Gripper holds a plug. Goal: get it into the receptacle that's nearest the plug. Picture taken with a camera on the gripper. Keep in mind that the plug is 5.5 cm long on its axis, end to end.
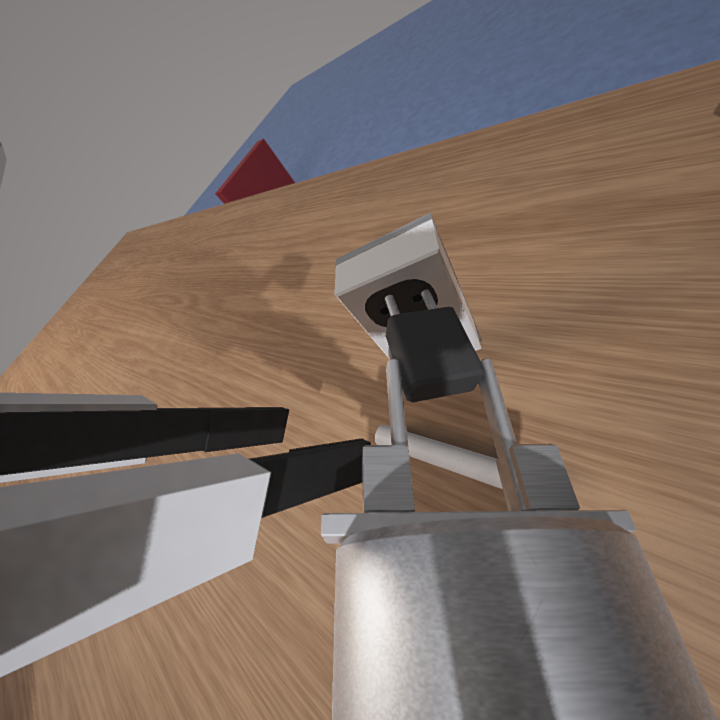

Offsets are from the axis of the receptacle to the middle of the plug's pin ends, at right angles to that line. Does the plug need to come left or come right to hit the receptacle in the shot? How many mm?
Left, 3.9 mm
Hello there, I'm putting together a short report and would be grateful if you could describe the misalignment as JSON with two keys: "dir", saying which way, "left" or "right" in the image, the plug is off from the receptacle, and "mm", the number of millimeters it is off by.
{"dir": "right", "mm": 3.9}
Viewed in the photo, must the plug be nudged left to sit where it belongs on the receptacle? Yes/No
Yes
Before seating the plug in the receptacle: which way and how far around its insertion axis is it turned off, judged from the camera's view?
clockwise 30°
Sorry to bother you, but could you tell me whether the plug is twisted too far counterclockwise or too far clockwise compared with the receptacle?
Clockwise
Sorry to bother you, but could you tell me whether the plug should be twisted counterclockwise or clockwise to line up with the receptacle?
Counterclockwise
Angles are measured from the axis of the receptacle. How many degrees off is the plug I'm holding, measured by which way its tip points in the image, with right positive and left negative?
-11°
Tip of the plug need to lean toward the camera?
No
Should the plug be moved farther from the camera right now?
Yes
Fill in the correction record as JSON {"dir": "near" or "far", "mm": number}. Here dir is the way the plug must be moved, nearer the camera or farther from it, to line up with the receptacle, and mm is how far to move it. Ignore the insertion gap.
{"dir": "far", "mm": 11.0}
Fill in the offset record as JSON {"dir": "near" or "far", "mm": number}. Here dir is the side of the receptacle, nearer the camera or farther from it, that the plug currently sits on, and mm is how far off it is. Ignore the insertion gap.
{"dir": "near", "mm": 11.0}
